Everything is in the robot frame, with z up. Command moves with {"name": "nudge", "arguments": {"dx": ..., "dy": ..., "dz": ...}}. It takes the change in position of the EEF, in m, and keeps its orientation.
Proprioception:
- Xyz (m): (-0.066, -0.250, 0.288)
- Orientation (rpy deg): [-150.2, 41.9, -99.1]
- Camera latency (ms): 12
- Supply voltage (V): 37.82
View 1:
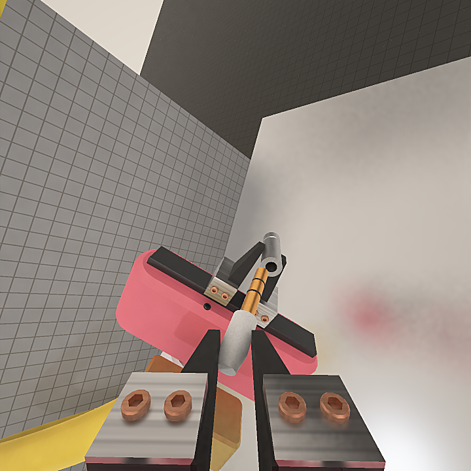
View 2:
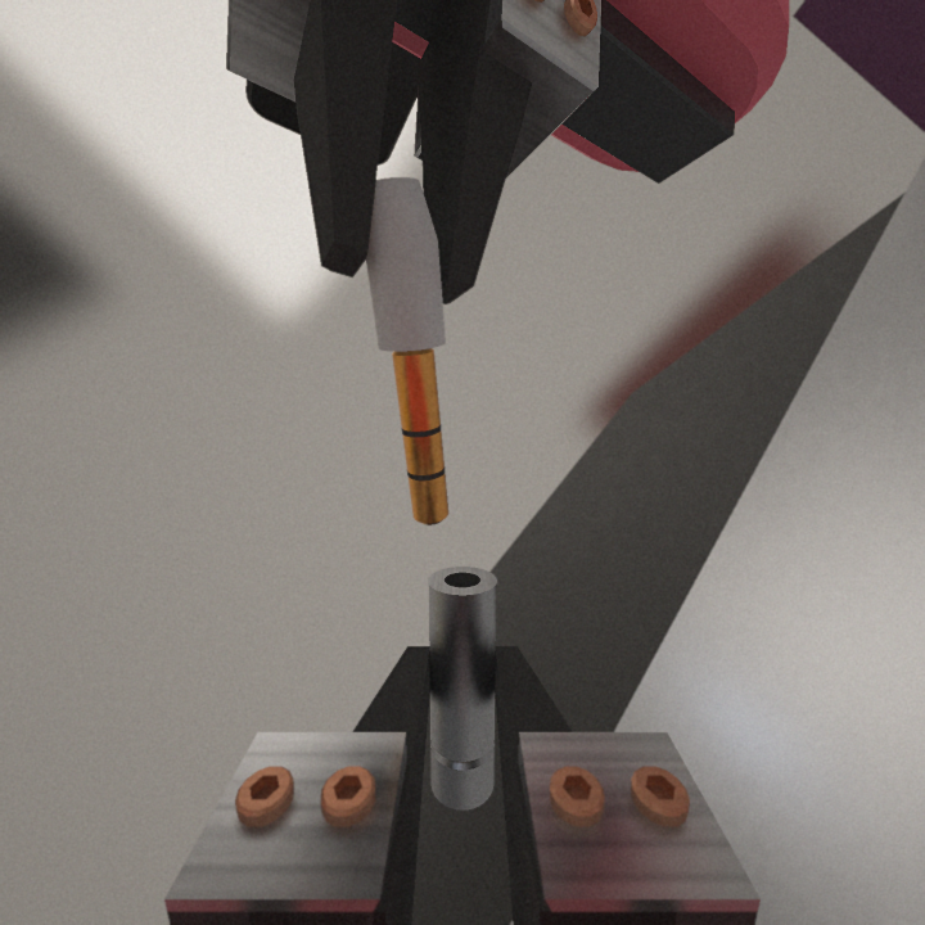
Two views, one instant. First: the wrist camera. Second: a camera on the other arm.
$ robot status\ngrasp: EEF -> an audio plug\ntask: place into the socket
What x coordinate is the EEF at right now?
-0.066

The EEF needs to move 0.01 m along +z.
{"name": "nudge", "arguments": {"dx": 0.000, "dy": 0.000, "dz": 0.010}}
